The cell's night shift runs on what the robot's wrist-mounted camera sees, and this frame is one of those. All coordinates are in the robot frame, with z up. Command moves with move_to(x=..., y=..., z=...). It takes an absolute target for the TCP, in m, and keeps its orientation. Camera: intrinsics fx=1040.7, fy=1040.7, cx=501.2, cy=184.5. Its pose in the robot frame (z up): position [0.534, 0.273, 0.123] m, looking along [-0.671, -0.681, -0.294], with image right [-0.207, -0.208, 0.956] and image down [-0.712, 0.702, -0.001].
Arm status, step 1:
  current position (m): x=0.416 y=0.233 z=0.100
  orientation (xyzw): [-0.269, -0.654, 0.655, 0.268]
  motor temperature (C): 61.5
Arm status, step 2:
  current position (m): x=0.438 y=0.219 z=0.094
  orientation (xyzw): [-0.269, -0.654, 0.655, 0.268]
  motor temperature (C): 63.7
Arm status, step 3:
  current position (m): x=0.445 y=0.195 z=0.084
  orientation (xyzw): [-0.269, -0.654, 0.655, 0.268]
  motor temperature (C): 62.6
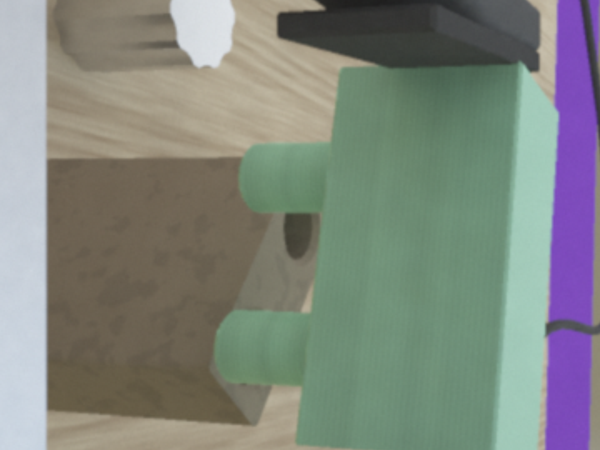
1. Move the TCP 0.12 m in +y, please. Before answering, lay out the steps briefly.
Now at x=0.445 y=0.195 z=0.084
Move by x=0.000 y=0.120 z=0.000
x: 0.445 + 0.000 = 0.445
y: 0.195 + 0.120 = 0.315
z: 0.084 + 0.000 = 0.084
Answer: move_to(x=0.445, y=0.315, z=0.084)
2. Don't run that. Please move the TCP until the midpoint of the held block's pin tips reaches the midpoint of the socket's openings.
move_to(x=0.430, y=0.186, z=0.079)
